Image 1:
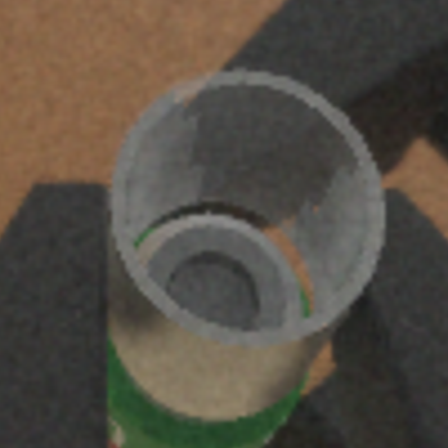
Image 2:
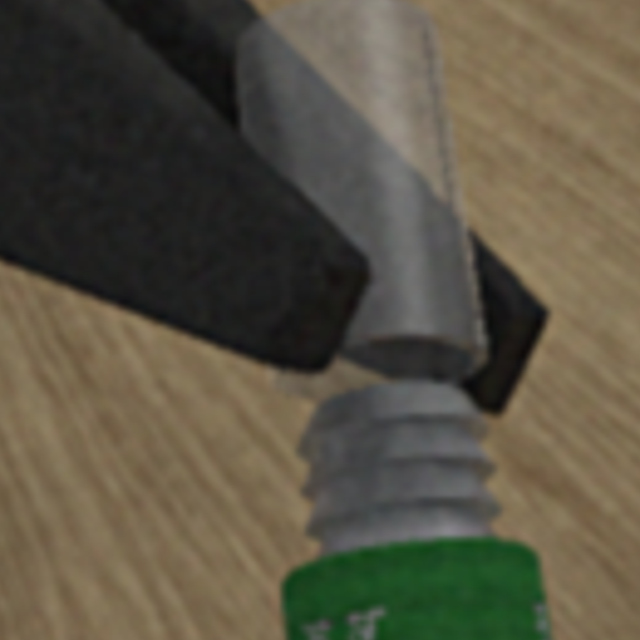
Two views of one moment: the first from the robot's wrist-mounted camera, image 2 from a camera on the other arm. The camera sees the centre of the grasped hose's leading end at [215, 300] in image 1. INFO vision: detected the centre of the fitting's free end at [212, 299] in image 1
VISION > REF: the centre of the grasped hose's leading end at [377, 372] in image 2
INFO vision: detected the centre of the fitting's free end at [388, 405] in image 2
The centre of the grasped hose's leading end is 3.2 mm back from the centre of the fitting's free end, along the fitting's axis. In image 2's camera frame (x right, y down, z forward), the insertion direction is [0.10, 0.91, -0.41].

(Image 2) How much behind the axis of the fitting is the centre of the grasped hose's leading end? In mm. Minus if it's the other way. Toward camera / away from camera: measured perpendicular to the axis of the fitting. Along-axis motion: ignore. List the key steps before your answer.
Image 2: leading end at [377, 372], fitting at [388, 405]
Image 1: leading end at [215, 300], fitting at [212, 299]
Let g be the gap along the axis, d the offset away from image 2's camera, and s the offset to the right in image 2
s ≈ -0.7 mm
In image 2 it looks 3.0 mm out along the axis: 0.96 g - 0.27 d = 3.0
In image 1 it looks 0.0 mm out along the axis: 0.22 g - 0.83 d + 0.52 s = 0.0
Solving: g = 3.2 mm, d = 0.4 mm
Final answer: 0.4
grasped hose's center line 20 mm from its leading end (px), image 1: [232, 247]
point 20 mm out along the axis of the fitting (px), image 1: [228, 246]
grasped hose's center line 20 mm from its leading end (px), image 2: [352, 171]
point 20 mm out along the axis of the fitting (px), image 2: [363, 199]
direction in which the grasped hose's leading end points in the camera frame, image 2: [0.10, 0.91, -0.41]
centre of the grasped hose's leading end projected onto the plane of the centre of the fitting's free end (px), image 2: [381, 407]
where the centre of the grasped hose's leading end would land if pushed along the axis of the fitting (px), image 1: [212, 308]
